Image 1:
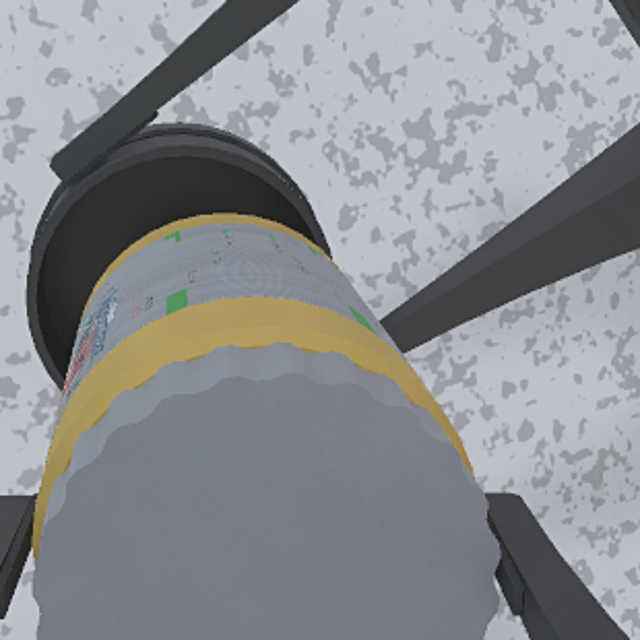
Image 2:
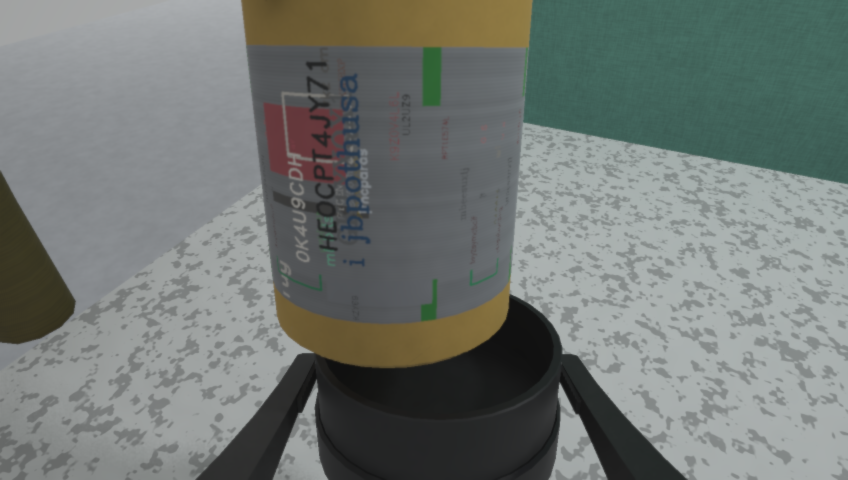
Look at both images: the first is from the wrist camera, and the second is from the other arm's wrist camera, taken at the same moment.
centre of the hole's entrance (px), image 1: (183, 300)
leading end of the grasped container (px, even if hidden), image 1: (222, 353)
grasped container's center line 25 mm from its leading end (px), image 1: (230, 394)
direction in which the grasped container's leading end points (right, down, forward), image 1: [-0.08, -0.23, 0.97]
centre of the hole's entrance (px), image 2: (437, 334)
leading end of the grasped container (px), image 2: (394, 304)
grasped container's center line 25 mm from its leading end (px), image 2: (392, 220)
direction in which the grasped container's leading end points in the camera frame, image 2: [-0.01, 0.93, 0.36]
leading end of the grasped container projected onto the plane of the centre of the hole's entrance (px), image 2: (395, 334)
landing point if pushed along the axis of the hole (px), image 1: (218, 339)

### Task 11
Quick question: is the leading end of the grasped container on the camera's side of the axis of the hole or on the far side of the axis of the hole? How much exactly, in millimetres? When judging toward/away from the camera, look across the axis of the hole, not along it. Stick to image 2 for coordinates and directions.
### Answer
0 mm

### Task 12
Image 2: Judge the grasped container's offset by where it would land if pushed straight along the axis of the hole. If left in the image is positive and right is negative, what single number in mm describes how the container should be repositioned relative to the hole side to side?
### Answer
-12 mm

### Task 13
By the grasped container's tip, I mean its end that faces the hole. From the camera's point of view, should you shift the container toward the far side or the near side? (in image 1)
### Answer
The near side

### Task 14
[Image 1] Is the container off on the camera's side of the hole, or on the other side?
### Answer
the other side
